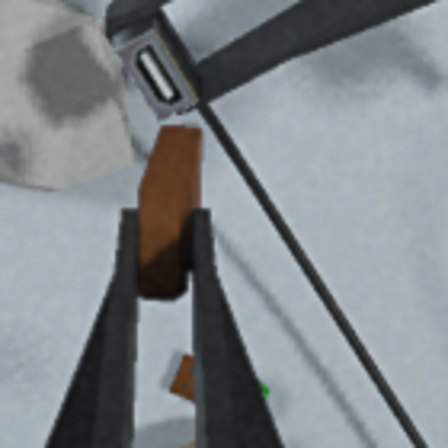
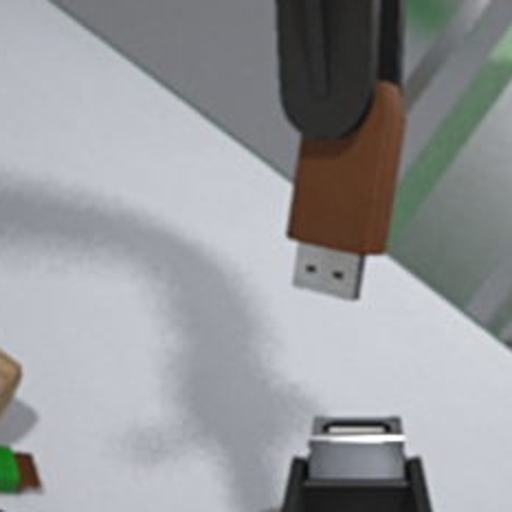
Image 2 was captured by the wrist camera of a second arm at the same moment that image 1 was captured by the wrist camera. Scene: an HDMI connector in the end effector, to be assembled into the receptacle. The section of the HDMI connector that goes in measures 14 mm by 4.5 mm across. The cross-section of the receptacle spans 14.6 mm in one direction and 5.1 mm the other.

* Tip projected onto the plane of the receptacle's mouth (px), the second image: (329, 428)

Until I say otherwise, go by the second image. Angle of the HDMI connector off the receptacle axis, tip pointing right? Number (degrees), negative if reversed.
-9.1

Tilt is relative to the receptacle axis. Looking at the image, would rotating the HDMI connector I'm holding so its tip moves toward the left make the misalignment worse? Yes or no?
Yes
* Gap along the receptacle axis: 29.4 mm
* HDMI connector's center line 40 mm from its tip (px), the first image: (159, 256)
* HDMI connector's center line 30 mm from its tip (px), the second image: (351, 138)
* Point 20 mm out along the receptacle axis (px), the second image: (356, 337)
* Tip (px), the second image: (327, 293)

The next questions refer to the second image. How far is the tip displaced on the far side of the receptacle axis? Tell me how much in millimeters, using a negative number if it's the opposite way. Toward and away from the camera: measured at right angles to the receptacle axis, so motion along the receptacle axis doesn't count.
-0.6

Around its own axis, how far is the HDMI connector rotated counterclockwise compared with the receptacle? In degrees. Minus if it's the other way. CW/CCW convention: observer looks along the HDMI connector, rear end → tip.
-30.1

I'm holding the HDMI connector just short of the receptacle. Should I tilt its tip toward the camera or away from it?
Away from the camera.

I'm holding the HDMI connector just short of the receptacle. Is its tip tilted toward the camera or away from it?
Toward the camera.
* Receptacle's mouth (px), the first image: (157, 77)
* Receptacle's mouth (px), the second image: (356, 426)
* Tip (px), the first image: (185, 156)
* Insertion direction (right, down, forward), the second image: [0.00, 0.98, 0.22]
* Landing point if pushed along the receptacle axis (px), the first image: (173, 96)
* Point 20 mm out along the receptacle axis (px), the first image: (163, 114)

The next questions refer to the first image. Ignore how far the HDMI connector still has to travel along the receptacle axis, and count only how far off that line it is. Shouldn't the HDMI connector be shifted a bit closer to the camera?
Yes

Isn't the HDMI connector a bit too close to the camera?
No
